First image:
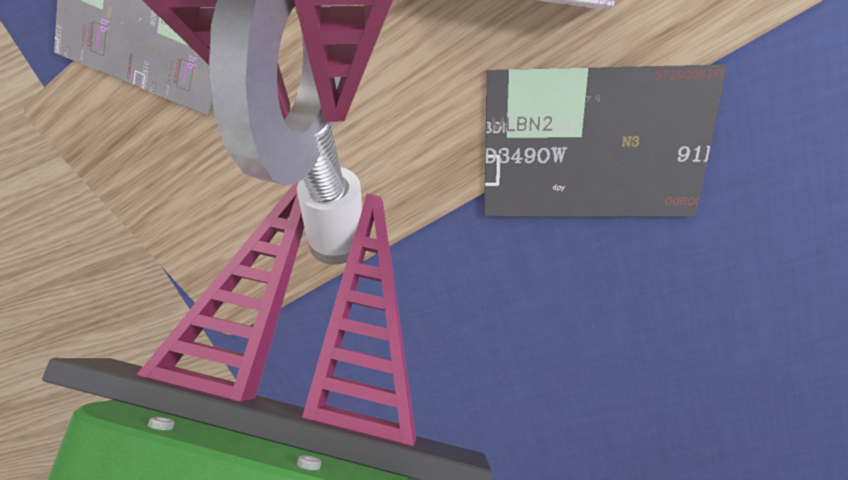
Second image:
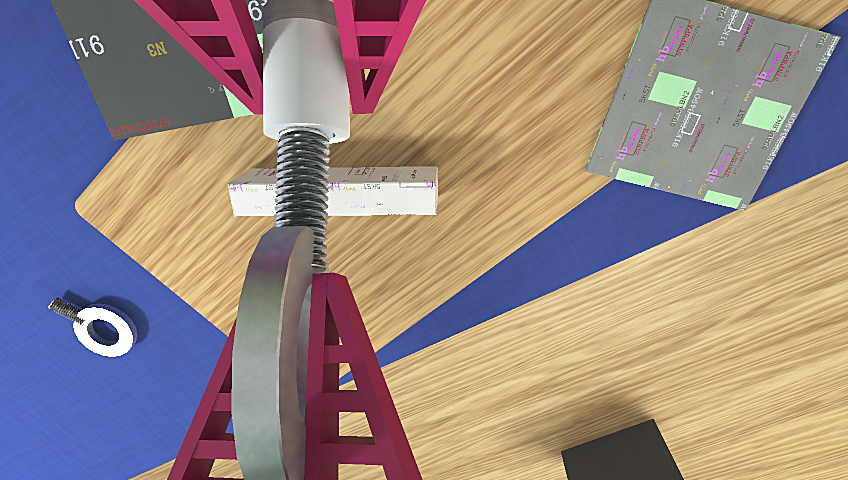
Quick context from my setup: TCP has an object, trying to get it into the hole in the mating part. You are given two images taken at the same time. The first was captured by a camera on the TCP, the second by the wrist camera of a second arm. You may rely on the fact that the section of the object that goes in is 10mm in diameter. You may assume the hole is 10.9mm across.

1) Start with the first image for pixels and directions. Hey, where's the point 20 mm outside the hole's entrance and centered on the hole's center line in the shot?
(320, 126)

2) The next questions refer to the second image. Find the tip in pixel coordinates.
(304, 137)

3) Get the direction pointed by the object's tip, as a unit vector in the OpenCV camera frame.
[-0.02, -0.97, 0.22]

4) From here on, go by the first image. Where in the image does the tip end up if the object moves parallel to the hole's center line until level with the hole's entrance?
(326, 192)

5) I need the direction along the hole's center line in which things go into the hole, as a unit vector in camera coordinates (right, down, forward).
[-0.07, 0.63, 0.77]

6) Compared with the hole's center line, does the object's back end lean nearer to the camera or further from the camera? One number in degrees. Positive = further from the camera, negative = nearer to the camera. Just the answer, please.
-10

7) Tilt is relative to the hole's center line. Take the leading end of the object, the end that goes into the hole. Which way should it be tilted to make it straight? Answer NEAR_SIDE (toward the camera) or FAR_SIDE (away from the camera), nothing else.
NEAR_SIDE

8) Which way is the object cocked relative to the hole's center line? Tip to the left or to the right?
Right

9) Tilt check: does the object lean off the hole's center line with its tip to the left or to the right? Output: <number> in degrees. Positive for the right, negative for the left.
4

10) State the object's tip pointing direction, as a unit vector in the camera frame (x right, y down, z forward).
[-0.03, 0.48, 0.88]

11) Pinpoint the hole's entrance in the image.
(329, 187)

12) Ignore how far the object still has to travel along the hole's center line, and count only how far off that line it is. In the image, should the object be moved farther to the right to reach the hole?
Yes

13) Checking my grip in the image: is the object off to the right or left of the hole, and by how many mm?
Left, 1 mm

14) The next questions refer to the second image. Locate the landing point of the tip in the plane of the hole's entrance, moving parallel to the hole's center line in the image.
(304, 131)

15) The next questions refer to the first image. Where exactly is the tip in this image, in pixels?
(326, 189)

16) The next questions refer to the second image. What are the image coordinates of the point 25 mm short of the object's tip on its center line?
(299, 262)

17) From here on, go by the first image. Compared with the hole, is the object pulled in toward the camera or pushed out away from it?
Pulled in

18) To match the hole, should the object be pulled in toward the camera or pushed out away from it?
Pushed out

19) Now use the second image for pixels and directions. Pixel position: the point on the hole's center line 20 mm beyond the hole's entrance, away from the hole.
(308, 234)

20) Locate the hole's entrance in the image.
(307, 134)
